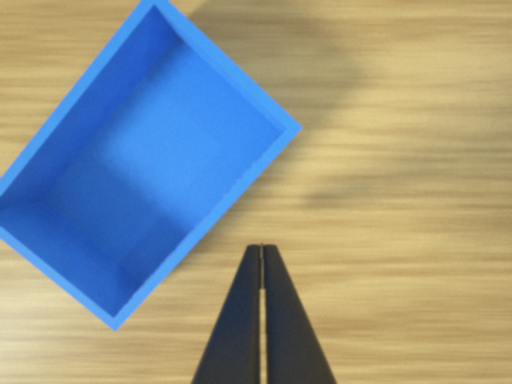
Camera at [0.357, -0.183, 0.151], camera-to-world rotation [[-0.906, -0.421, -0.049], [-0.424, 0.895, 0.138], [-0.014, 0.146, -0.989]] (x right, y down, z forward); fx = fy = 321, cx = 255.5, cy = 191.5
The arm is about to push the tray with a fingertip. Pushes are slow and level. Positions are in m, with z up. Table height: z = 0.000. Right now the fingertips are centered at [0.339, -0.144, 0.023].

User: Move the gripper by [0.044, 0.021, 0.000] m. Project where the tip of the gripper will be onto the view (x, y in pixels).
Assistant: [144, 247]

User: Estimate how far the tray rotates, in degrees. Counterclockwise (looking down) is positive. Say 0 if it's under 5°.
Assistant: -18
